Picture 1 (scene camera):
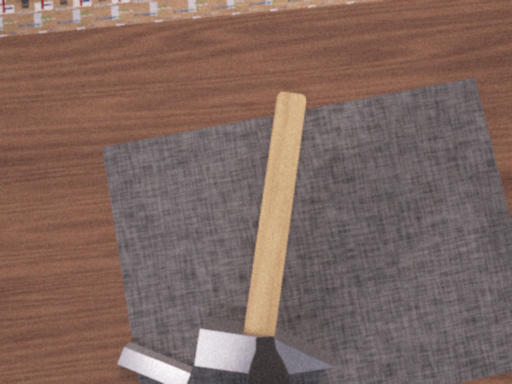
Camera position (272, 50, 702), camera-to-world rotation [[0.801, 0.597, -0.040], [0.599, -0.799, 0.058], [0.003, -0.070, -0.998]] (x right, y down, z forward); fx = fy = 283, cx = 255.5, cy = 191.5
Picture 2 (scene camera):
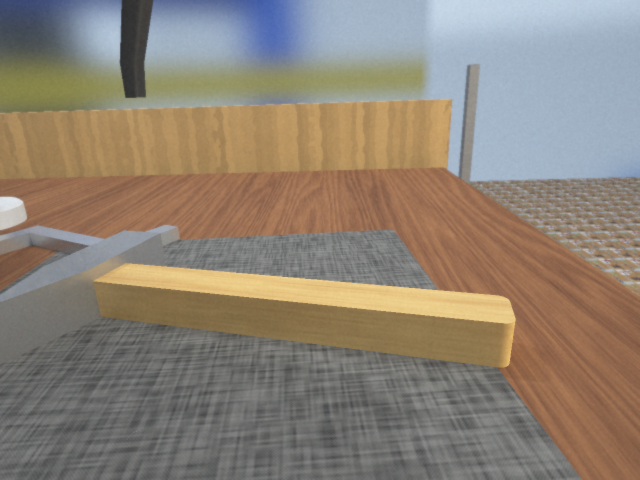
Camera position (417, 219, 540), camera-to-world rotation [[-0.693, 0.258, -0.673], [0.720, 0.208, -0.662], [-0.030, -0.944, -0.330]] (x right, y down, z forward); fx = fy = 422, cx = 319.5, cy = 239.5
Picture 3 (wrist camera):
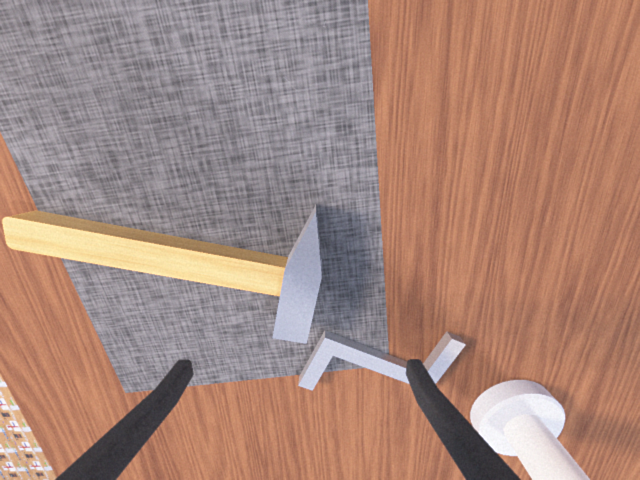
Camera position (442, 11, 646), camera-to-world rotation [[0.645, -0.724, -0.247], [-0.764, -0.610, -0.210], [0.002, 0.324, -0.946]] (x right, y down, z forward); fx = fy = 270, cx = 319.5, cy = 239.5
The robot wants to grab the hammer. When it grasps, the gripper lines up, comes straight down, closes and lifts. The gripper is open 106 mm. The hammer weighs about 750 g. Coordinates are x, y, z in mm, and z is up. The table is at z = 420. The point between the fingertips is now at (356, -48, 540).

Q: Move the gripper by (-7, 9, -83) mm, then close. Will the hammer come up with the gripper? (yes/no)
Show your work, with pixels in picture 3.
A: Open fingertips: (225, 286) and (360, 285)
Their height above the table: 37 mm
Way in: clear.
Between the pads: nothing. They close 7 mm short of it.
Answer: no

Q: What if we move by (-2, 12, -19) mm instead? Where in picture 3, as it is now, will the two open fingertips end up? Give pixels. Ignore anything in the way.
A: (187, 332) and (377, 332)

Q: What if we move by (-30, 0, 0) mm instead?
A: (162, 402) and (365, 401)

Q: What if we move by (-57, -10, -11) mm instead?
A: (164, 421) and (343, 420)

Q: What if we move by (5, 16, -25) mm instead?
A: (191, 314) and (378, 313)

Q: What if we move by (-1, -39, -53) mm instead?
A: (272, 339) and (420, 338)

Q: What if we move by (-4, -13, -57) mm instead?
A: (242, 318) and (391, 318)

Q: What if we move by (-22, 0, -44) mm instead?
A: (204, 337) and (363, 336)

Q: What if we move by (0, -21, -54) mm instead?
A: (252, 323) and (403, 323)
